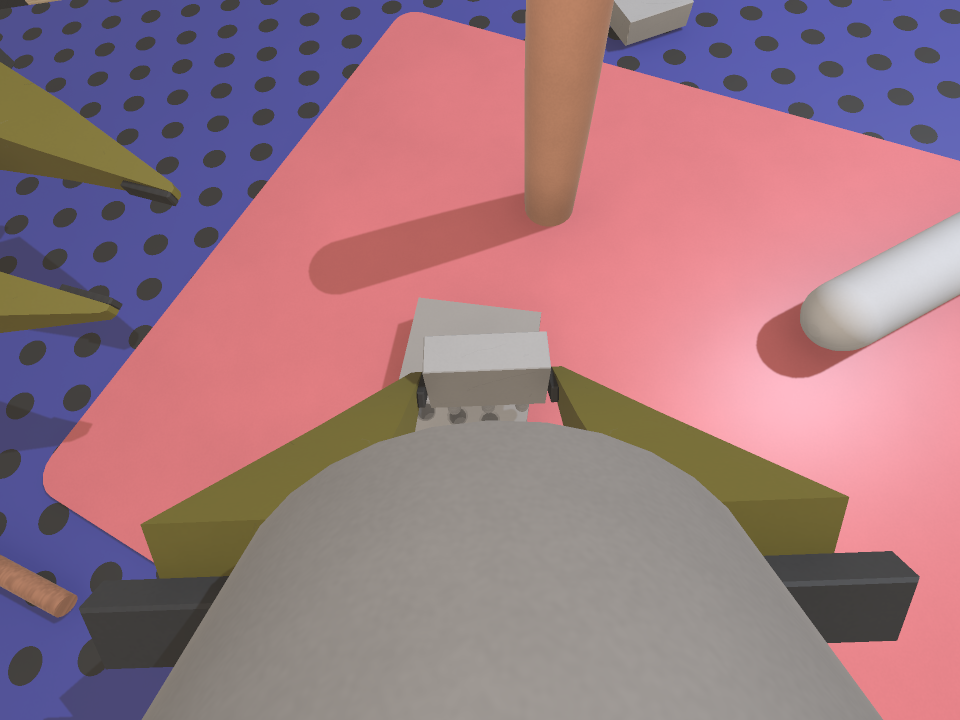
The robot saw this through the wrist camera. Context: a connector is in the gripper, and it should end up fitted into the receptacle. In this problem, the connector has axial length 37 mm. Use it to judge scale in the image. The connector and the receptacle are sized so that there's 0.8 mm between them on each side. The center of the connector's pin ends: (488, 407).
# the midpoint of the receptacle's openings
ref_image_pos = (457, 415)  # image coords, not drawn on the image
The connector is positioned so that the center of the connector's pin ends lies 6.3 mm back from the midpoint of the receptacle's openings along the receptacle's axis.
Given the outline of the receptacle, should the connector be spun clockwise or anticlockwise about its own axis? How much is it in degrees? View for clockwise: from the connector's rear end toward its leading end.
11.7 deg clockwise

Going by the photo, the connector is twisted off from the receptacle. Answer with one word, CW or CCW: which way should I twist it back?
CW

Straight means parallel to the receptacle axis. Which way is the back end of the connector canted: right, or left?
It's canted right.

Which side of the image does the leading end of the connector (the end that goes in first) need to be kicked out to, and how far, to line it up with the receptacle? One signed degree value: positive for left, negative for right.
-4.5°

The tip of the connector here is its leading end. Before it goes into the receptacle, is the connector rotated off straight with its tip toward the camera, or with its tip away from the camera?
It's rotated with its tip toward the camera.

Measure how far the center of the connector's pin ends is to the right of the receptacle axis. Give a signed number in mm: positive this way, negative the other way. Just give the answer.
11.5

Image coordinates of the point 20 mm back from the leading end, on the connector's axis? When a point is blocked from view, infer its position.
(487, 379)

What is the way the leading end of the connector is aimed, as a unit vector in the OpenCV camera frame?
[0.03, 0.53, 0.84]

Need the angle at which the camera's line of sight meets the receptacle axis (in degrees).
16.4

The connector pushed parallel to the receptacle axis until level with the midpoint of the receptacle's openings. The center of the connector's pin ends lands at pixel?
(489, 412)

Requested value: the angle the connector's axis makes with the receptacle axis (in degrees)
10.6
